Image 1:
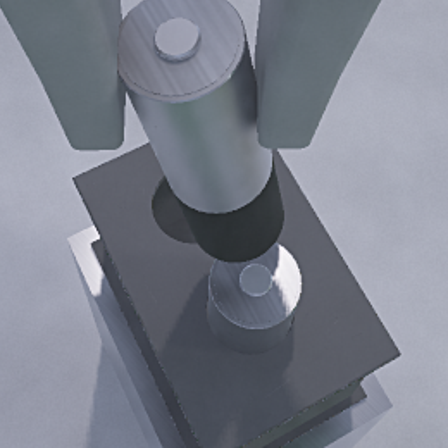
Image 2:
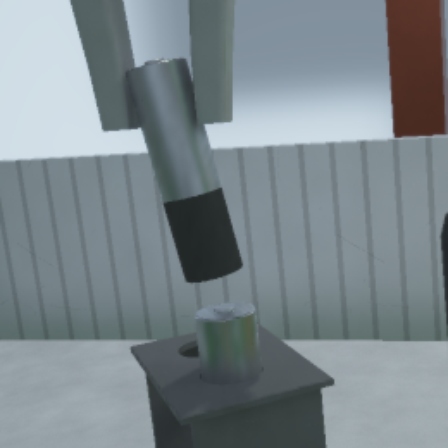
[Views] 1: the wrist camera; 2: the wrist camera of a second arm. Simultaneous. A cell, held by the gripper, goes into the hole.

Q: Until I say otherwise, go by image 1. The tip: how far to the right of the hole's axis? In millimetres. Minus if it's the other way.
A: 9.3
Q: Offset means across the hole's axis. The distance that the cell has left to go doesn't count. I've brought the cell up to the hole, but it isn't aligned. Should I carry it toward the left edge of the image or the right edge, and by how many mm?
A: The left edge, 9.3 mm
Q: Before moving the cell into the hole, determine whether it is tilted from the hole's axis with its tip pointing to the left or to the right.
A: right
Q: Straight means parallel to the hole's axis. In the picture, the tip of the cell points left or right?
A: right
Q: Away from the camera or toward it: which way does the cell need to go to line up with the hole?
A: away
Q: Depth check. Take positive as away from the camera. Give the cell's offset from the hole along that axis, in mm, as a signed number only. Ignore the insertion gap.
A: -13.7
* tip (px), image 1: (237, 217)
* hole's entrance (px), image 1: (193, 203)
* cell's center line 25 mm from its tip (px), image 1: (219, 164)
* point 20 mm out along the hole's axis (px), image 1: (193, 167)
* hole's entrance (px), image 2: (206, 347)
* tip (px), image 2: (214, 273)
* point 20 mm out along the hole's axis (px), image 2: (199, 290)
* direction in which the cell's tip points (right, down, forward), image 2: [0.23, 0.95, 0.19]
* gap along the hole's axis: 28.8 mm
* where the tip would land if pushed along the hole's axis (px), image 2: (224, 361)
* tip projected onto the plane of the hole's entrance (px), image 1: (231, 264)
